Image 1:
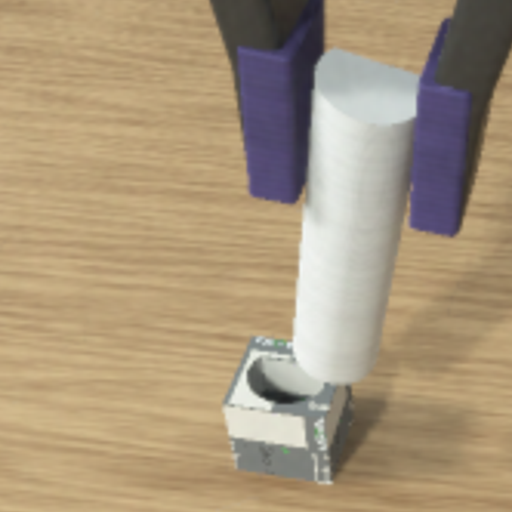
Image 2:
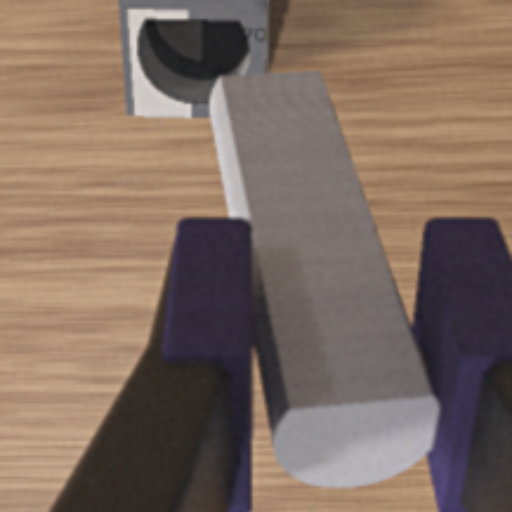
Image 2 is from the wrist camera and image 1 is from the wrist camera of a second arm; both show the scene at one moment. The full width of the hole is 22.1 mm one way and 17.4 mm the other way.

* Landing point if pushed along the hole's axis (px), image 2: (272, 72)
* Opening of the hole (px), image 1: (287, 375)
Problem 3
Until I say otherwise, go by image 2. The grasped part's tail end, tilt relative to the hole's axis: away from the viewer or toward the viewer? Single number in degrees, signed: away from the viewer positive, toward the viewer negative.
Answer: 5.8
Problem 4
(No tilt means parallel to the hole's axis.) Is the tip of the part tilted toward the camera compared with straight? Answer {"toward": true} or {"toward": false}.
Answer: {"toward": true}
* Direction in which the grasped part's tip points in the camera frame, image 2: [-0.13, -0.68, 0.72]
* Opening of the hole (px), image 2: (193, 51)
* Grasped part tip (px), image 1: (335, 349)
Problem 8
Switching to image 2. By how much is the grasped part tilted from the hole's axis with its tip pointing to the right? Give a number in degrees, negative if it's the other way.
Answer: -12.5
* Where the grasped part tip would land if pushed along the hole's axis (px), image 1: (339, 393)
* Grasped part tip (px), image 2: (268, 103)
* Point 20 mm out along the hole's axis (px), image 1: (279, 315)
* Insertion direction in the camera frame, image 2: [0.07, -0.57, 0.82]
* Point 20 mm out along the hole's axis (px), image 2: (180, 93)
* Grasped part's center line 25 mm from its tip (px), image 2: (290, 185)
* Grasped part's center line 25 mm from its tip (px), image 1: (345, 280)
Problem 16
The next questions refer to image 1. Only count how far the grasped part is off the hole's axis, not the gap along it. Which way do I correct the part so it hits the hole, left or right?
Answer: left
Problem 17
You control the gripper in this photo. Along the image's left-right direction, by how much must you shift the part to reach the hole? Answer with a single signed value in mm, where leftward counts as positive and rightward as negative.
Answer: +13.4 mm
